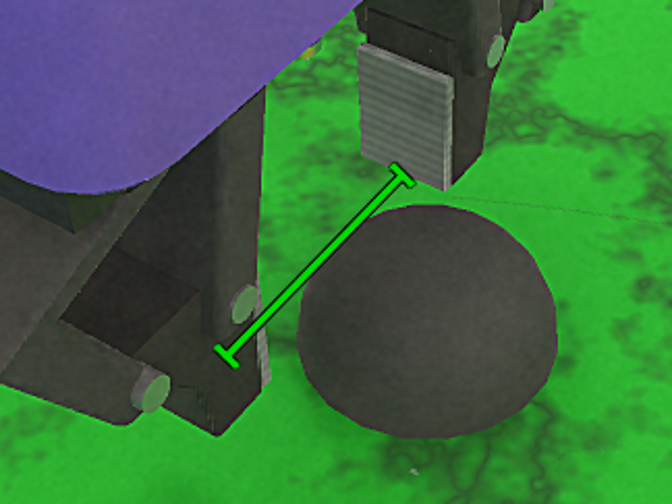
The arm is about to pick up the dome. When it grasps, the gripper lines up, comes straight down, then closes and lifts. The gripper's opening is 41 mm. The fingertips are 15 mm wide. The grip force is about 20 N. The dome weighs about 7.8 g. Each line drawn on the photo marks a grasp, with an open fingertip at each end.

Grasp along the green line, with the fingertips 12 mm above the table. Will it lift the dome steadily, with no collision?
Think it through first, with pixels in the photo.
Open fingertips: [226, 356] and [402, 175]
Way in: clear.
The fingers overlap it by 5 mm from their tips.
They meet a corner or a slope.
That's too steep for friction to hold.
Answer: No.
